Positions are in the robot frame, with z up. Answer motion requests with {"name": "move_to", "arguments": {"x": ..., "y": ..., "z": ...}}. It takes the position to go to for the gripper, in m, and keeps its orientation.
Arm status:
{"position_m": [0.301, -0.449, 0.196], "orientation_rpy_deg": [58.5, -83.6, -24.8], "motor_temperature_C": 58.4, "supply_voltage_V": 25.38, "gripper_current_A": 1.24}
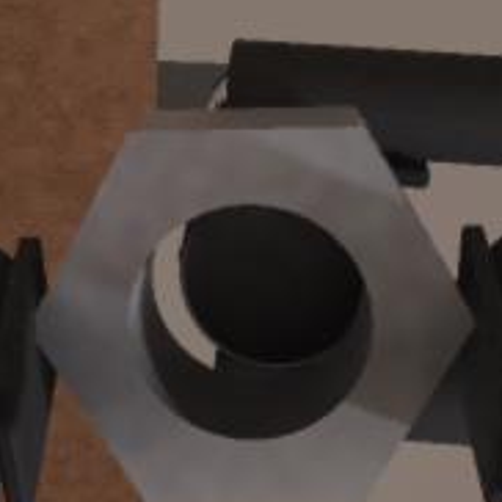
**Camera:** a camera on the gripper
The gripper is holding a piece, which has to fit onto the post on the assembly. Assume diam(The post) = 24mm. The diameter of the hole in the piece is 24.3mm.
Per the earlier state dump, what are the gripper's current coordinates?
[0.301, -0.449, 0.196]
